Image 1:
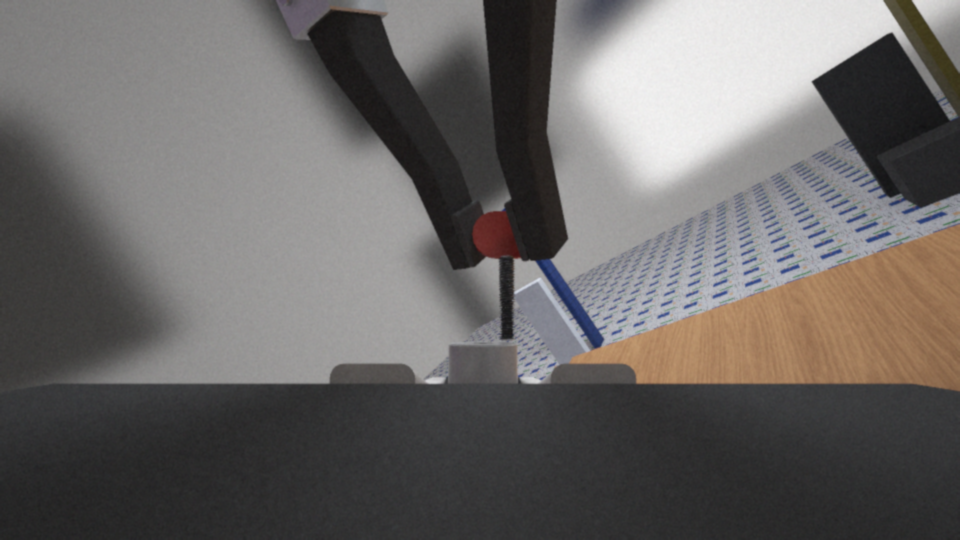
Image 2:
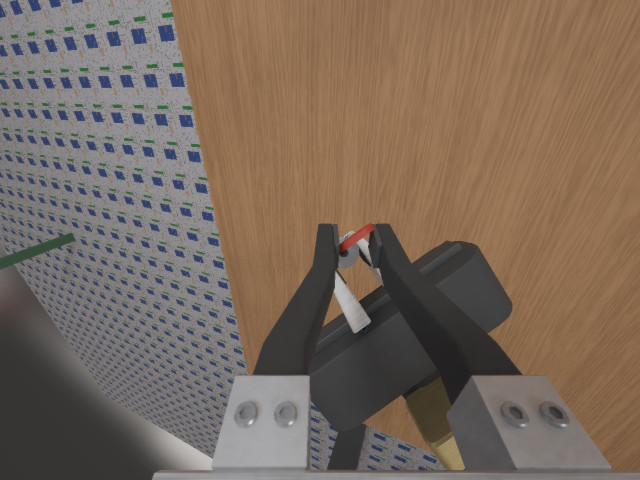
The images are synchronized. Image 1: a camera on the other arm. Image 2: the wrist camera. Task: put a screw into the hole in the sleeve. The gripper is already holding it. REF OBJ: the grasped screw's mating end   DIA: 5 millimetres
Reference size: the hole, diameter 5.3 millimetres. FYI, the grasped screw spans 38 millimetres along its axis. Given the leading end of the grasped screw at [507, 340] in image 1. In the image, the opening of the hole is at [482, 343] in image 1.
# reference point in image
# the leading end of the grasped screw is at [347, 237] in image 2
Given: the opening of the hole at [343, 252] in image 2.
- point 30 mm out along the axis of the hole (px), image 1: [482, 235]
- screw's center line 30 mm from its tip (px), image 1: [506, 237]
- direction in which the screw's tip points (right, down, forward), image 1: [0.00, 0.99, -0.14]
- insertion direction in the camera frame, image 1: [0.00, 0.99, -0.14]
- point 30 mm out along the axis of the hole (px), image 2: [349, 256]
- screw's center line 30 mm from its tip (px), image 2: [354, 237]
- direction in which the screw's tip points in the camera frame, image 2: [0.00, -0.01, 1.00]
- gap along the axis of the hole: 0.6 mm
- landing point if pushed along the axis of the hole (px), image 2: [347, 237]
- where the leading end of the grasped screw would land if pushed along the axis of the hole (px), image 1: [507, 342]
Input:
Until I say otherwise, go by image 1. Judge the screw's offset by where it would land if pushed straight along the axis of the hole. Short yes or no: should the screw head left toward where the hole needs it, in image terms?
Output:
Yes
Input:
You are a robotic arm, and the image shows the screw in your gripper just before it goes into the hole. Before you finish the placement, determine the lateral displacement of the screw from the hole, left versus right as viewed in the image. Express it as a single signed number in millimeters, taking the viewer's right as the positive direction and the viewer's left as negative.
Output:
+6.8 mm
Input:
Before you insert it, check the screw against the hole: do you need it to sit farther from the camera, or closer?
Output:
Closer
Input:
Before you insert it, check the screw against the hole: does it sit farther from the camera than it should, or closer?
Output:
Farther
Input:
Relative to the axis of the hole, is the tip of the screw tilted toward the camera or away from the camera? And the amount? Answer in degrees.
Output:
0.0°
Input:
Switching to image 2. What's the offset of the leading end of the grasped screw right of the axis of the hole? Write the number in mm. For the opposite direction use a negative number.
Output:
2.3
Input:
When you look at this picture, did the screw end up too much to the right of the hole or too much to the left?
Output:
right
